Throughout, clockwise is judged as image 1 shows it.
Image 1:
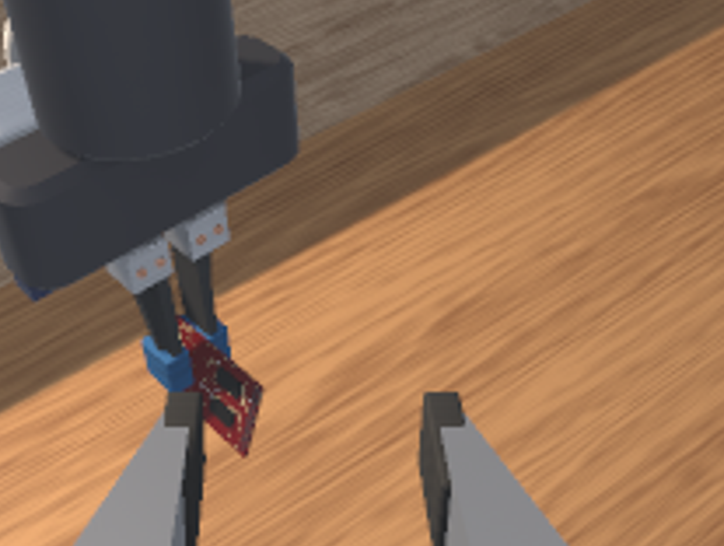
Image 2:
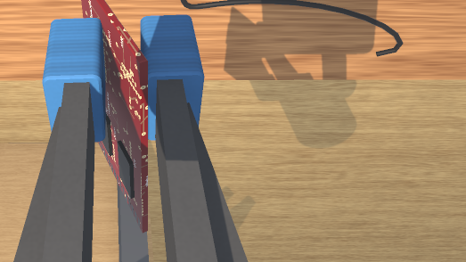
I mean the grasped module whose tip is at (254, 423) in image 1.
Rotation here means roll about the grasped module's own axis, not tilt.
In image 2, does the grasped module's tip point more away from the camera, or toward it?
Away

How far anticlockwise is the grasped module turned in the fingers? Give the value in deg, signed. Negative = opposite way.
-22
